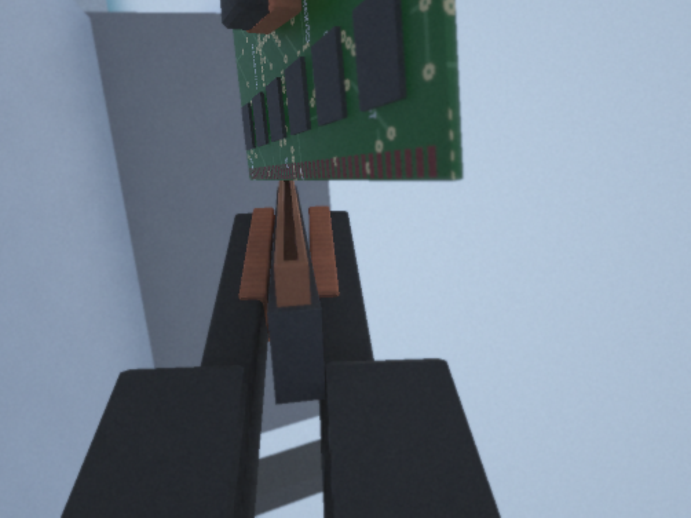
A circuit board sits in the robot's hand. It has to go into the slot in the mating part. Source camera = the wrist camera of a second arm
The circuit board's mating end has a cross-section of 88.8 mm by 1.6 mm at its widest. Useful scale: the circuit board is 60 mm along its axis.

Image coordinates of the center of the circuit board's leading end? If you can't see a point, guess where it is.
(300,180)

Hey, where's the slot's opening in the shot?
(287,195)

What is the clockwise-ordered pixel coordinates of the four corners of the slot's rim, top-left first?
(283,171), (288,171), (298,256), (283,257)

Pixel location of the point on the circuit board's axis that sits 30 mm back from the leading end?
(287,42)

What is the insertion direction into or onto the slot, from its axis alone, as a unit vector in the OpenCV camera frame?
[0.05, 0.97, 0.25]

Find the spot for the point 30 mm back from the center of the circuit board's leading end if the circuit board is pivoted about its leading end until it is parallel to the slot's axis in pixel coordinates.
(292,35)

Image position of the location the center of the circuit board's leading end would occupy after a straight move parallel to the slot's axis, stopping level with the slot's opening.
(302,212)

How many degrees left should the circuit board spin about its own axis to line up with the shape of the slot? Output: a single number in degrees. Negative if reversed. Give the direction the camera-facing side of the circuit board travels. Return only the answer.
20

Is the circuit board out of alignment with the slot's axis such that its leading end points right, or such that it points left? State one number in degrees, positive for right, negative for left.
2

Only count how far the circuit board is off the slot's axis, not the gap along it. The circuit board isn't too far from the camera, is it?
No, it isn't.

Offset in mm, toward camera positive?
18 mm

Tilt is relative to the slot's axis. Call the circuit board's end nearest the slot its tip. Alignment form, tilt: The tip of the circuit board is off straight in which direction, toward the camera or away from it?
The tip is off straight by 8° toward the camera.
